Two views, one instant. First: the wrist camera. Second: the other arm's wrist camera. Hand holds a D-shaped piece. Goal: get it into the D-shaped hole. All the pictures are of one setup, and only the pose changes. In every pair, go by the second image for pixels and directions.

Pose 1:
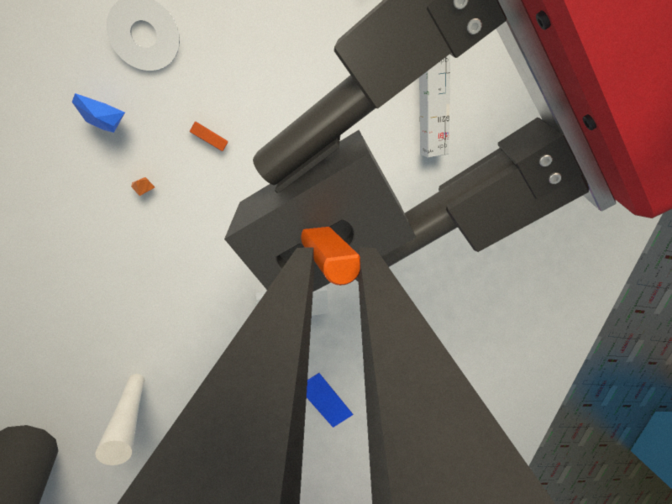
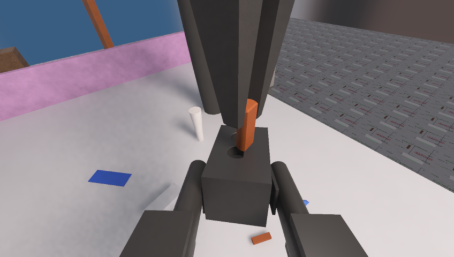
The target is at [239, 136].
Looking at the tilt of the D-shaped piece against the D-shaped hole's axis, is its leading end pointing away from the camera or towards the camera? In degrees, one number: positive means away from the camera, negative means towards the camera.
17
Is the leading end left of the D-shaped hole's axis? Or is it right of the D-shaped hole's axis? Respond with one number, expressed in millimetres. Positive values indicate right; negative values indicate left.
3.5
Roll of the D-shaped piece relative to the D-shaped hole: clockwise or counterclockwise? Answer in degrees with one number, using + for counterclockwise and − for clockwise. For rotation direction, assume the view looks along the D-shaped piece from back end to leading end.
-31
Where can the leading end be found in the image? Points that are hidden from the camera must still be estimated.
[244, 145]
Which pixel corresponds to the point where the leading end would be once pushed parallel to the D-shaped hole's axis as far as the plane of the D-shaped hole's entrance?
[244, 147]

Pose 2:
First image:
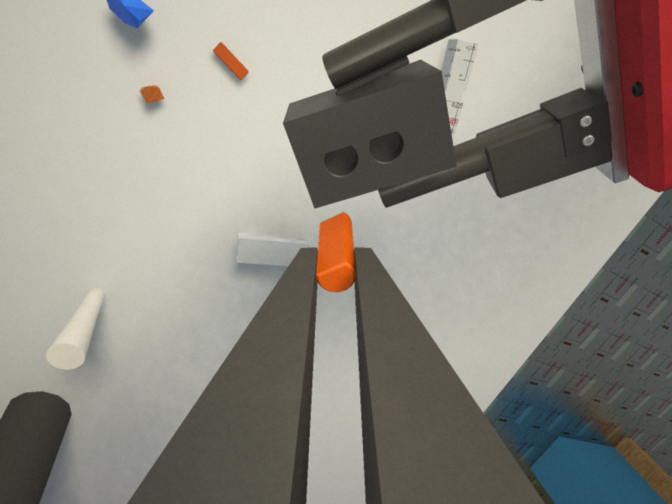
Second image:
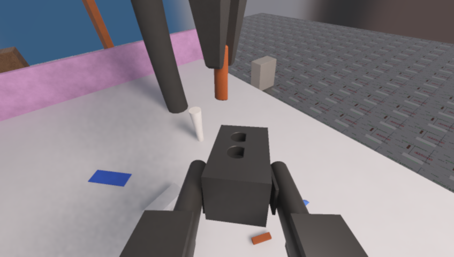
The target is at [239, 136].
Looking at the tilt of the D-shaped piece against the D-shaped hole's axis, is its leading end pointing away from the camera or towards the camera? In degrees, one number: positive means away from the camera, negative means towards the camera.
-2
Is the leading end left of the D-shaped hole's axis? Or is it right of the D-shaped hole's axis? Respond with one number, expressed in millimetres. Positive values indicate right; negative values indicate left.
-11.6
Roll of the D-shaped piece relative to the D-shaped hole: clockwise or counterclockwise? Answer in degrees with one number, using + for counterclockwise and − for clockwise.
10
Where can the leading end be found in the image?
[222, 98]
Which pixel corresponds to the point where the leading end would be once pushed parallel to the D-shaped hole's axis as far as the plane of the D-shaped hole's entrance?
[223, 130]

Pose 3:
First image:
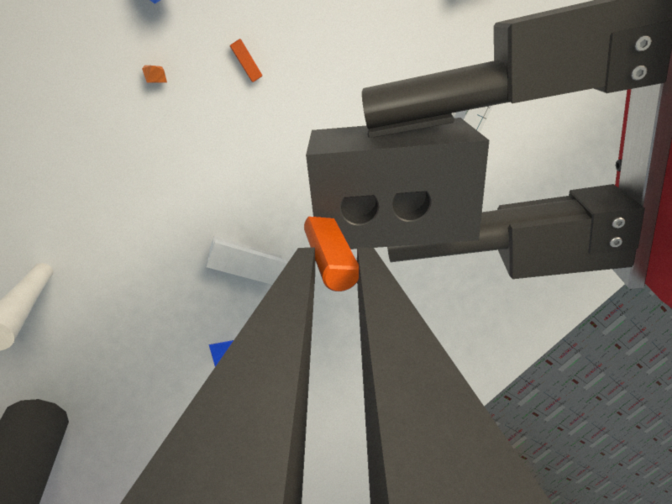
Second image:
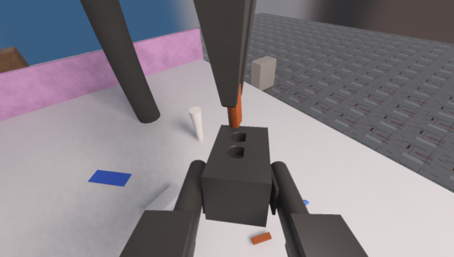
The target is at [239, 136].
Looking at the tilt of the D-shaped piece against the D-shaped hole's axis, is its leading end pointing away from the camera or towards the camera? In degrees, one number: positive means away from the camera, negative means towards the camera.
13
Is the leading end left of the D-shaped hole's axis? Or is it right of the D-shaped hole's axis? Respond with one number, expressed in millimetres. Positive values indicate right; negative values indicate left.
-2.8
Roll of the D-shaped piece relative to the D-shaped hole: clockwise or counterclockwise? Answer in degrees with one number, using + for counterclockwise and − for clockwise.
-16
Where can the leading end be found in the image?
[236, 124]
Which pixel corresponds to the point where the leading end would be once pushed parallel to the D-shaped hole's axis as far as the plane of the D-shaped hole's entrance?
[236, 126]

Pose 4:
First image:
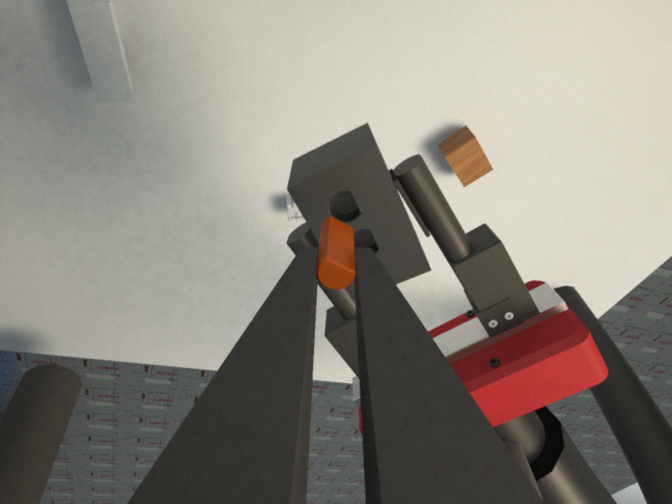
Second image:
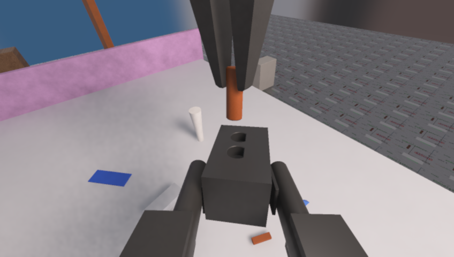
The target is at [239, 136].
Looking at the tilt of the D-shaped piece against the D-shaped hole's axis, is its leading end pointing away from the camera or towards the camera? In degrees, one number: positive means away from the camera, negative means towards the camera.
-5
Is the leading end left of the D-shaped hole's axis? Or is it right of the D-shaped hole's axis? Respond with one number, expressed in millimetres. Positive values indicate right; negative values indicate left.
-3.9
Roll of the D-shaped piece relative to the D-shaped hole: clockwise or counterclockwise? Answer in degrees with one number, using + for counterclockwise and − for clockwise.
35
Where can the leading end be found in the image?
[234, 118]
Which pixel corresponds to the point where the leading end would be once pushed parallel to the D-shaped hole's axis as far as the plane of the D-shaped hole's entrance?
[234, 136]
